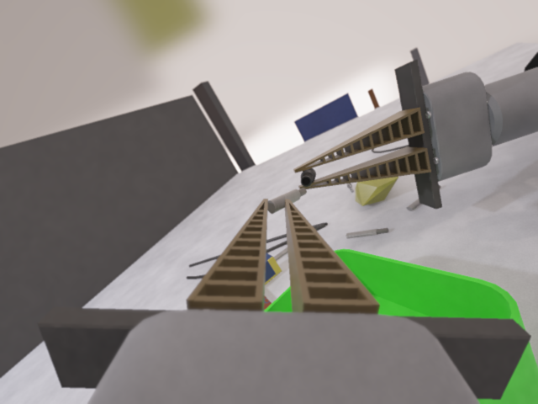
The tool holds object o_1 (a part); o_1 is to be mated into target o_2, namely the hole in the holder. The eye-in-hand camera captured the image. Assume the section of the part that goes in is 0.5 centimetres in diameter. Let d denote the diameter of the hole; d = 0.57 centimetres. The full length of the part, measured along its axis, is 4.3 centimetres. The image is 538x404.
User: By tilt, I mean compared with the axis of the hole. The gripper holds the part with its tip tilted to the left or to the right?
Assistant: The tip is tilted to the right.
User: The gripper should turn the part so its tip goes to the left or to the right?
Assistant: So the tip goes to the left.
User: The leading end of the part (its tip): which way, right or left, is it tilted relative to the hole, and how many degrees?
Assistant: Right, 18°
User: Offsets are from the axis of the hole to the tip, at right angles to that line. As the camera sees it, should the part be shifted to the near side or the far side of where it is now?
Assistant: the near side
